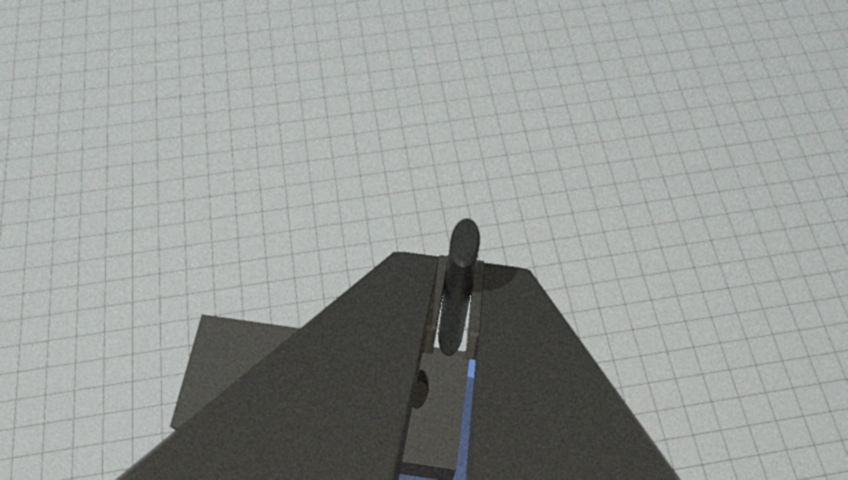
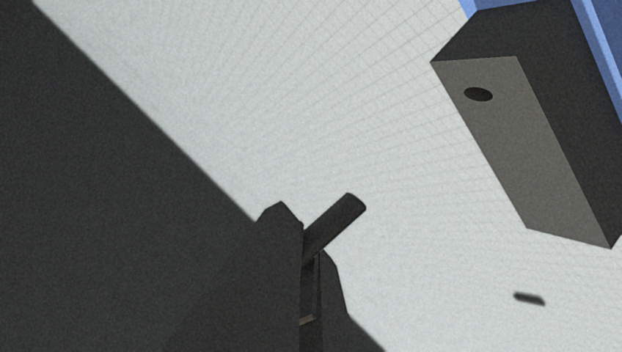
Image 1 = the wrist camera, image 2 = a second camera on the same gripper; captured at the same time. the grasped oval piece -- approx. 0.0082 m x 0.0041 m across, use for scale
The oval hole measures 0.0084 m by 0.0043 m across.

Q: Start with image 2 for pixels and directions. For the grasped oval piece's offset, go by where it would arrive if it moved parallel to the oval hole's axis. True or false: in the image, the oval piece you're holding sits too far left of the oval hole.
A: True

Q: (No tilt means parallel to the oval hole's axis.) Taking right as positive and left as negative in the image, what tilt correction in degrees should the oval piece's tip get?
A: -7°

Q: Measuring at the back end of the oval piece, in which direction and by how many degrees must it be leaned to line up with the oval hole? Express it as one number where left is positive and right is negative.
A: -7°

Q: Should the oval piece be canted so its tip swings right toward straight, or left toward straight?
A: Left

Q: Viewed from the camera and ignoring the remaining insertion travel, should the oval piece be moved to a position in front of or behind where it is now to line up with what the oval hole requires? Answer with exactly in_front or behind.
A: behind

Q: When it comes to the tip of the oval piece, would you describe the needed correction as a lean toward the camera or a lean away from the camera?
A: Away
